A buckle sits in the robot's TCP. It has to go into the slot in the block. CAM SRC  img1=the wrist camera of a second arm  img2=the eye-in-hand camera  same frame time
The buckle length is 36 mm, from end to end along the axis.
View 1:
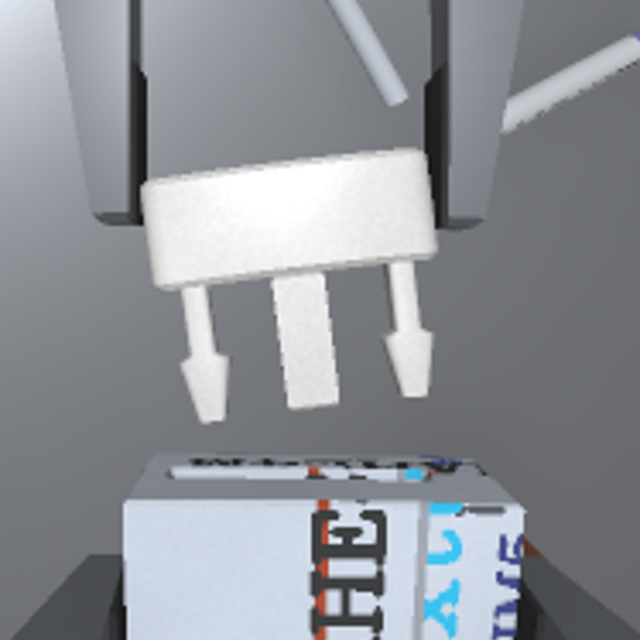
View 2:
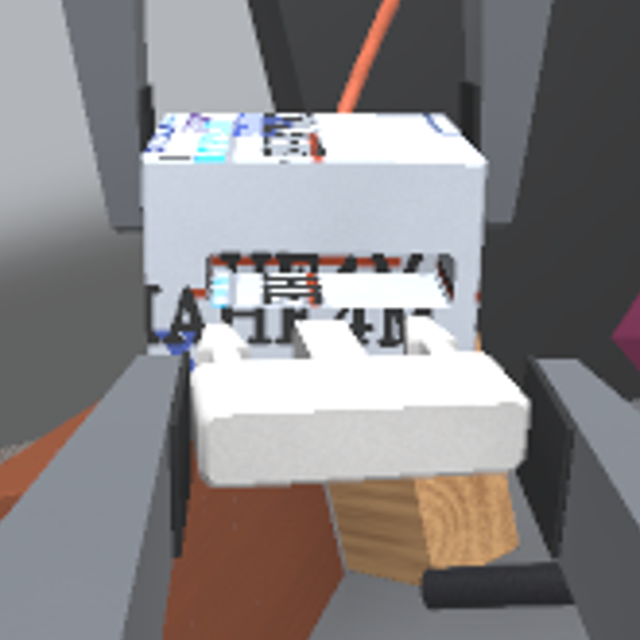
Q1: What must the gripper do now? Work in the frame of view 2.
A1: Swing the buckle's back end 8 degrees left, pivoting on its leading end. Shift the buckle 3.3 mm right and 7.0 mm to the near side. Then push it straight in.
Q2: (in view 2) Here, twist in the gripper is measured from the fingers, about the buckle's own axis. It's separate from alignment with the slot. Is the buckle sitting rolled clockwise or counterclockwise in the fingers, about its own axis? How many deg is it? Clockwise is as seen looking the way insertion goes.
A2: 0 degrees
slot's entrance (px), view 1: x=299, y=472
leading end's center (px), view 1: x=313, y=404
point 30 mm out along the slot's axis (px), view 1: x=302, y=262
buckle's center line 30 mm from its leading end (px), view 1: x=287, y=204
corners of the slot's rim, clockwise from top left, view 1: x=169, y=466, x=426, y=469, x=435, y=481, x=164, y=478
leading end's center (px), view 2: x=318, y=345
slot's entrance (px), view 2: x=331, y=279
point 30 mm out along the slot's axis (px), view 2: x=342, y=343
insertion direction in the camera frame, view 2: [0.02, -0.43, 0.90]
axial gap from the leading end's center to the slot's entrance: 8.9 mm
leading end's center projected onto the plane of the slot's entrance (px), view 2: x=315, y=326
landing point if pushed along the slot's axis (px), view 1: x=312, y=463
